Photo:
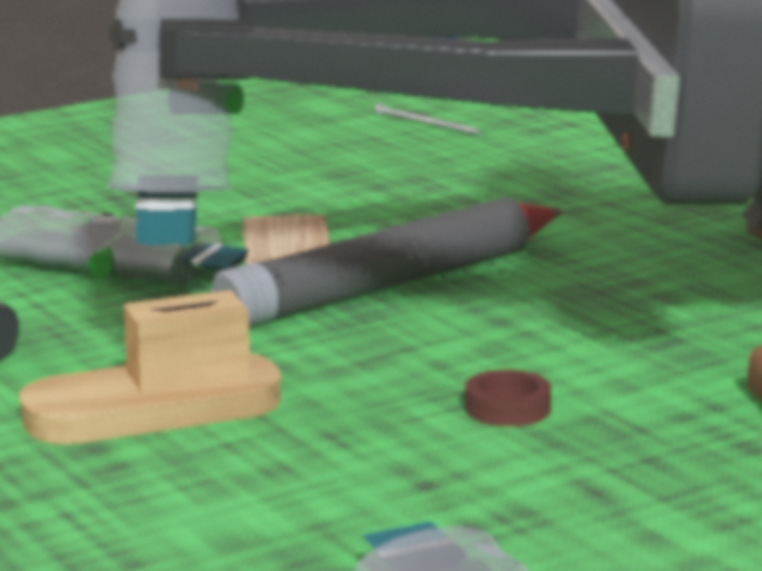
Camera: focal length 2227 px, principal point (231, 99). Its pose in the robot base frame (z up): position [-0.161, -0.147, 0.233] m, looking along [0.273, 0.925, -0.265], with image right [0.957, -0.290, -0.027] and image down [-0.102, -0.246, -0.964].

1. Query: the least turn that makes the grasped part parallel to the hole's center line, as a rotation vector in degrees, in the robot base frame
[10, -7, 0]
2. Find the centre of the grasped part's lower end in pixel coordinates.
(167, 244)
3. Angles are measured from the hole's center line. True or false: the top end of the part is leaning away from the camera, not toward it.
True
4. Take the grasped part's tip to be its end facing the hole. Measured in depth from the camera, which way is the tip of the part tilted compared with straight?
Toward the camera
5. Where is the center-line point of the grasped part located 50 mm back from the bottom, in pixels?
(176, 50)
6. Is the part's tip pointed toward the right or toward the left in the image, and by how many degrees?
Toward the left, 5°
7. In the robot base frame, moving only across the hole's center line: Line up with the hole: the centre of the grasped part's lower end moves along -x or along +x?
+x
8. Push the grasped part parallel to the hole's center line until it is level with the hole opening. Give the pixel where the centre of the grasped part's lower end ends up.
(169, 311)
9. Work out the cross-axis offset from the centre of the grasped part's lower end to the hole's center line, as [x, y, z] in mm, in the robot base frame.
[4.7, 1.7, 0.0]
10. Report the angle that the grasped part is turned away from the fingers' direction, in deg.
88 degrees
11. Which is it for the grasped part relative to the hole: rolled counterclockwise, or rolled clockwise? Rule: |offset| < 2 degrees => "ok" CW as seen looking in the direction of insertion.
counterclockwise
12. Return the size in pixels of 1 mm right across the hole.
3.8
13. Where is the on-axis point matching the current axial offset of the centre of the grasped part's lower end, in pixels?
(183, 240)
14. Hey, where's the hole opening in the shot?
(185, 307)
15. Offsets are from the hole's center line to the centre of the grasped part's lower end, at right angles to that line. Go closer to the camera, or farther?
Farther.
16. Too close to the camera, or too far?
Too close.
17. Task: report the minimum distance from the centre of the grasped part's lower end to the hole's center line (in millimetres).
5.0 mm
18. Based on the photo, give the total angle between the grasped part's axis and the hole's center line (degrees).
12 degrees
